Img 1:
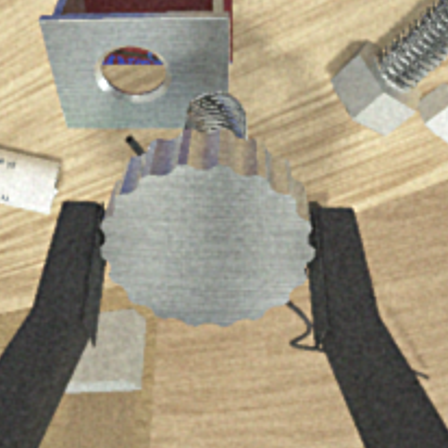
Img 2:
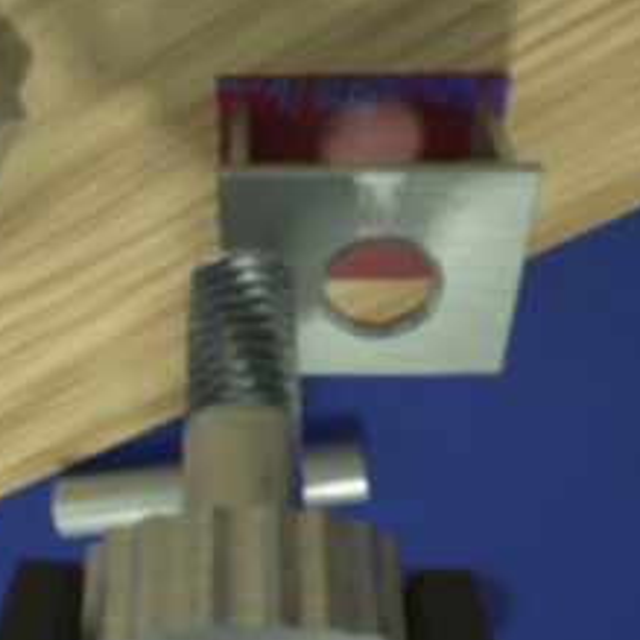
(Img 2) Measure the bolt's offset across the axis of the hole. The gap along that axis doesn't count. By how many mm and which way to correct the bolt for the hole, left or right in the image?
26 mm right

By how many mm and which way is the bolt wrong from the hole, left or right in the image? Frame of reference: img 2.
26 mm left

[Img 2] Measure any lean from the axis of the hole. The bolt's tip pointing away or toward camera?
toward

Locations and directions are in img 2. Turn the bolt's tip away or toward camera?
away

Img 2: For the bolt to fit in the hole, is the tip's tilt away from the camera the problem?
No

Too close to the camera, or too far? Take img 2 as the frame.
Too close.

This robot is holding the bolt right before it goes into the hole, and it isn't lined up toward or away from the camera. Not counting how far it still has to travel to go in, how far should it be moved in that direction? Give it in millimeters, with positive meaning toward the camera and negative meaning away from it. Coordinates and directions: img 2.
-12 mm
